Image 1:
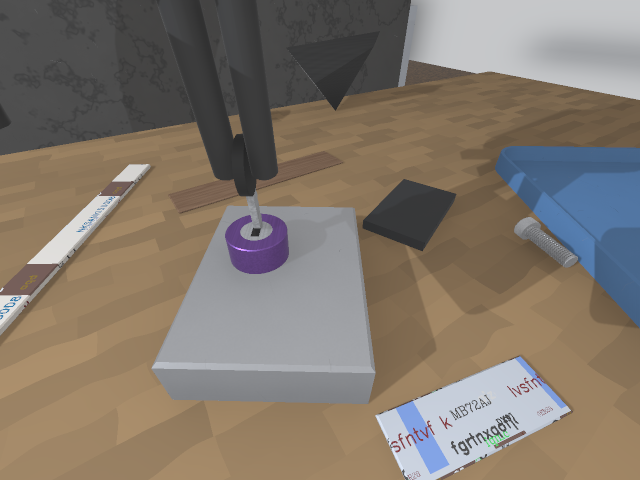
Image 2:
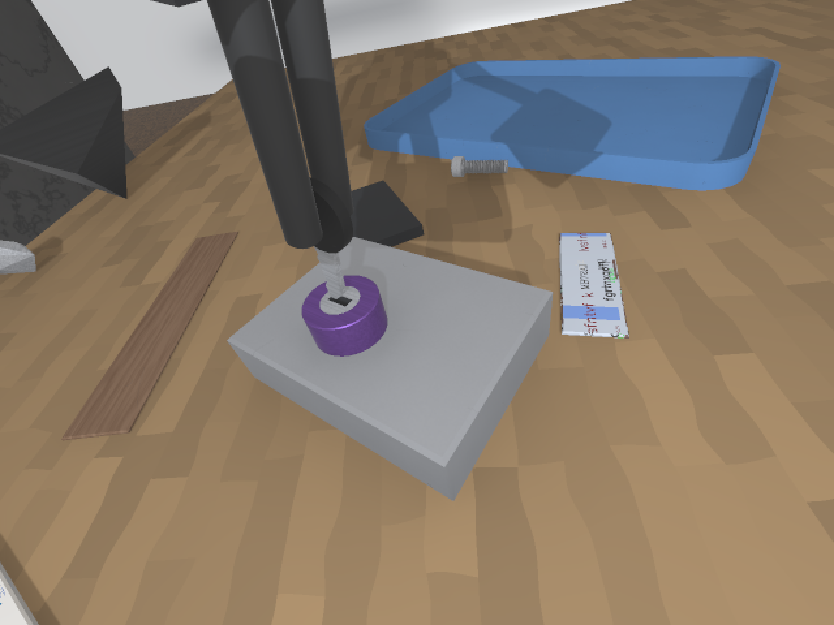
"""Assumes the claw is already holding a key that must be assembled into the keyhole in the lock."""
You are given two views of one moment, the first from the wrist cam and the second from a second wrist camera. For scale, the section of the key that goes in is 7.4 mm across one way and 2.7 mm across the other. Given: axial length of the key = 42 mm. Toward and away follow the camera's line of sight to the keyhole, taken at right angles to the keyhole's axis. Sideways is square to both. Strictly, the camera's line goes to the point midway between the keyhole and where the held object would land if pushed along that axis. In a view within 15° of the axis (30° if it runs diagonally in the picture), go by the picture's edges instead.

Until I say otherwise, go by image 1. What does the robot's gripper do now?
Tilt the key's back end 3° right and 11° away from the camera, pivoting on its bottom. Move the key 1.4 mm left and 2.1 mm toward the camera. Then guide it straight in.
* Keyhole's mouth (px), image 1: (256, 230)
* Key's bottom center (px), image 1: (259, 226)
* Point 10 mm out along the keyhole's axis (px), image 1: (253, 210)
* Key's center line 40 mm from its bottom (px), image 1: (240, 143)
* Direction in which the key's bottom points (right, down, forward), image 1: [0.00, 0.63, 0.77]
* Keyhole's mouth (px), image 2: (339, 299)
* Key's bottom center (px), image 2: (336, 295)
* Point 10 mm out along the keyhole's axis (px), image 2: (330, 276)
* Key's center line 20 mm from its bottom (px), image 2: (325, 249)
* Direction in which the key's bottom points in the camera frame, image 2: [0.00, 0.63, 0.77]
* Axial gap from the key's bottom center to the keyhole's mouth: 0.4 mm
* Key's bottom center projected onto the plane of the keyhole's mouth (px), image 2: (336, 296)
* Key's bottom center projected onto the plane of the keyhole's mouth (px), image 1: (259, 227)

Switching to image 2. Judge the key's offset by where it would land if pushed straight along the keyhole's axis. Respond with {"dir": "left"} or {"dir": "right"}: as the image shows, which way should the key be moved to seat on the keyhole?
{"dir": "right"}

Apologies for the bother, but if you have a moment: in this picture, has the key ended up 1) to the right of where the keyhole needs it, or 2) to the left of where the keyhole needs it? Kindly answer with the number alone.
2
